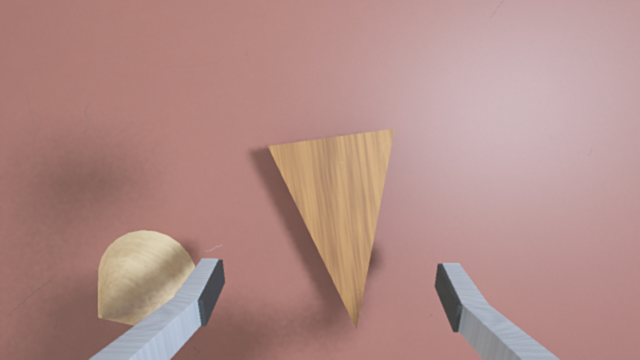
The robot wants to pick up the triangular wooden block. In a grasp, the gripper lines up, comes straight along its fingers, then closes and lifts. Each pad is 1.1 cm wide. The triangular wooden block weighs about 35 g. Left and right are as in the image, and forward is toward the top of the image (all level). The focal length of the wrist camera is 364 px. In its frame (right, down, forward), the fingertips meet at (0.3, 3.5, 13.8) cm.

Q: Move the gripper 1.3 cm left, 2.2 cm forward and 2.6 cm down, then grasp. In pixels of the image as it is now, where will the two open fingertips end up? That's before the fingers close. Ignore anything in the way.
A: (212, 202) and (391, 204)

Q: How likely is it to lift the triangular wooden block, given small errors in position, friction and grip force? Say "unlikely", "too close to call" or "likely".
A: likely

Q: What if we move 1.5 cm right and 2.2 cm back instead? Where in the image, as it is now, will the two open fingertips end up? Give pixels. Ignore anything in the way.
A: (265, 326) and (474, 331)

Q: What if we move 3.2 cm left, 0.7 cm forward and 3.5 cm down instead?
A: (179, 230) and (347, 232)
